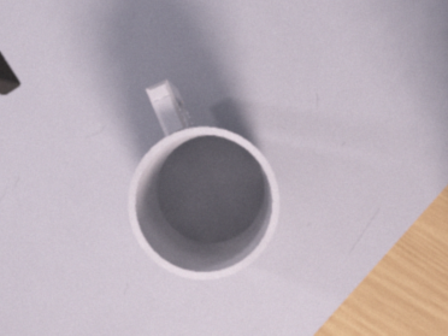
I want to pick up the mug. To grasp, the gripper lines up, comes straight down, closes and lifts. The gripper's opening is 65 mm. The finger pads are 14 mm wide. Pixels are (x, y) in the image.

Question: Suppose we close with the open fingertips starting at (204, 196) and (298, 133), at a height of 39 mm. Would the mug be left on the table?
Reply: No
